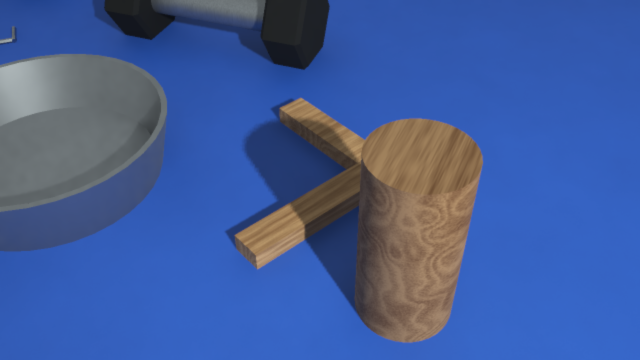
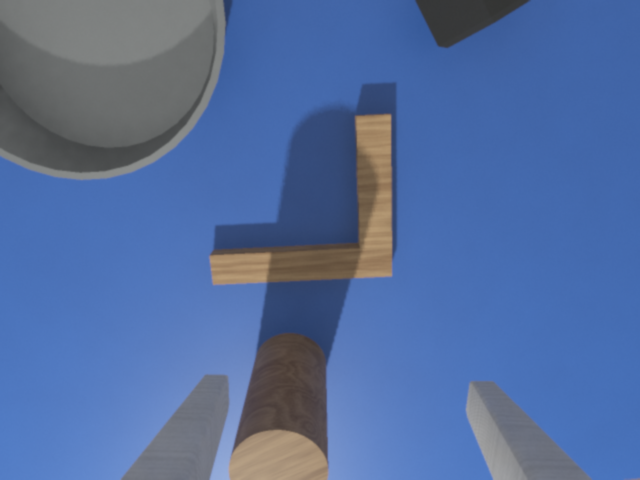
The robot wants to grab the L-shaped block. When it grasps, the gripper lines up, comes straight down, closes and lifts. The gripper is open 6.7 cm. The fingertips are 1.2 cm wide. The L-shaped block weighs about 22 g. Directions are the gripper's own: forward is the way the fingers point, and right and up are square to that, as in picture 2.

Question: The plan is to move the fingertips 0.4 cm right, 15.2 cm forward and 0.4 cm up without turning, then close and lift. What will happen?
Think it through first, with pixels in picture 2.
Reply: Open fingertips: (283, 229) and (398, 233)
Their height above the table: 0.6 cm
Way in: clear.
The fingers overlap it by 0.5 cm from their tips.
Width at the pads: 1.8 cm
Once gripped, the pads press on it head-on.
Weight: about 22 g
Center of mass: (330, 230), 2.6 cm horizontally from the middle of where it's gripped
The pads can hold that.
Answer: It's held firmly, and lifts cleanly.
